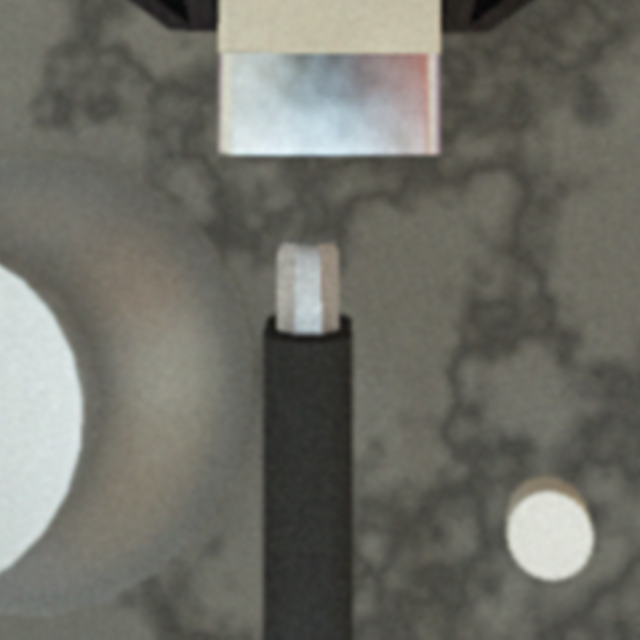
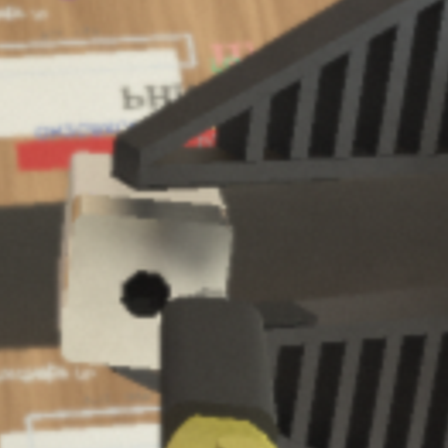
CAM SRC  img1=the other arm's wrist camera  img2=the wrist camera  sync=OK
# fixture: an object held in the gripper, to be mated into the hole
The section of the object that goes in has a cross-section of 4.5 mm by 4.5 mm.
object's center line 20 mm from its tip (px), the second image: (214, 381)
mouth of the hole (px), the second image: (145, 294)
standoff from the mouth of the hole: 6.5 mm
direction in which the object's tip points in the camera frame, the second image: [0.07, -0.39, 0.92]
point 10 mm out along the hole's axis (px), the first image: (328, 278)
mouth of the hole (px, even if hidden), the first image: (329, 150)
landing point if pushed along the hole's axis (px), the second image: (203, 285)
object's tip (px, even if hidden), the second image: (209, 306)
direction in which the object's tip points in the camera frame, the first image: [0.00, -1.00, 0.02]
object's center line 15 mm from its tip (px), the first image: (308, 444)

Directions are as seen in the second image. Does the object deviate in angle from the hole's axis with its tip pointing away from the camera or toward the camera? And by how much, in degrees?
0.8° away

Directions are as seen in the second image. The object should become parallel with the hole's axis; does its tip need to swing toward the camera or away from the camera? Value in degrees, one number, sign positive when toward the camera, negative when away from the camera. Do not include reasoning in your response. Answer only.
0.8
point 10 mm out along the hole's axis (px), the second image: (151, 328)

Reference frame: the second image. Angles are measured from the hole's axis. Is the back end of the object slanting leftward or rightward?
It slants leftward.

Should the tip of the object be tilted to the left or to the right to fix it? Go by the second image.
The tip should be tilted to the left.
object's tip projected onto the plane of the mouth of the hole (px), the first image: (308, 152)
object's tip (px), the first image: (308, 240)

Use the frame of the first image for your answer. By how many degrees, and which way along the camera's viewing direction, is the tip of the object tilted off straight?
3.5° toward the camera
